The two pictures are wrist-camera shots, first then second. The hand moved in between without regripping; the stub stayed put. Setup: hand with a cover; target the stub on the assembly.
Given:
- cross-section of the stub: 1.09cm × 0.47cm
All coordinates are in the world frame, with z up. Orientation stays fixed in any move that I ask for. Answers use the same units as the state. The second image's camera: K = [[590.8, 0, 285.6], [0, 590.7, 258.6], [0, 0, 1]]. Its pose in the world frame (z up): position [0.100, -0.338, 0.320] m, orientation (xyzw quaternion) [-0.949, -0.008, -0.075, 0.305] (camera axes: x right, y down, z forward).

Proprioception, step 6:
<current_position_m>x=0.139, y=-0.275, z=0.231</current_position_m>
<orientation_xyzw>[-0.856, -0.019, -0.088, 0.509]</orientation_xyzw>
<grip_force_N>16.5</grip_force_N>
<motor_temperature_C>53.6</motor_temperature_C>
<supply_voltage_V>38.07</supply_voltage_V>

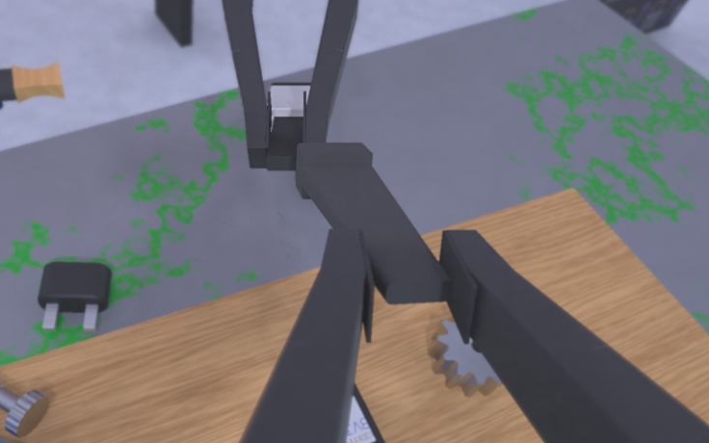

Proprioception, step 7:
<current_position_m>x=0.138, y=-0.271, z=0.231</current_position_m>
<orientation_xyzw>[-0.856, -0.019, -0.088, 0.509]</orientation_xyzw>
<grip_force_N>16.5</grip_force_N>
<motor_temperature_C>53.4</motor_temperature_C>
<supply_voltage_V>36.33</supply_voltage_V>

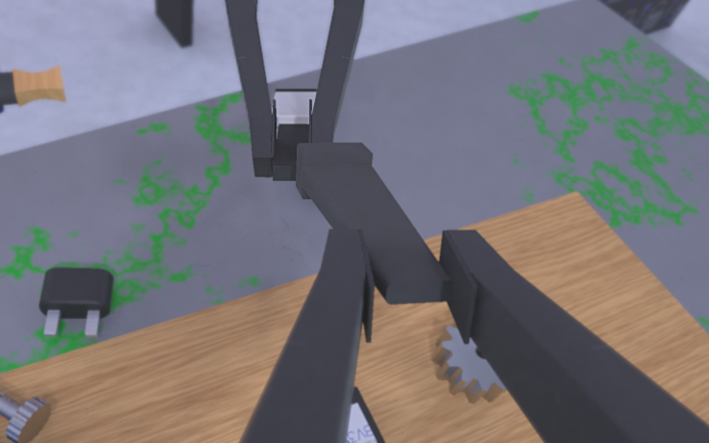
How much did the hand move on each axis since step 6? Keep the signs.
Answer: x=-0.001, y=0.004, z=0.000
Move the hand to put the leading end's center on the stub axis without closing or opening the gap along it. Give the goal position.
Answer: x=0.127, y=-0.272, z=0.226
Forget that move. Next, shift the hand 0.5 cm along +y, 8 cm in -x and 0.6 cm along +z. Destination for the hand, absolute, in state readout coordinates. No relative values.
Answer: x=0.058, y=-0.266, z=0.237
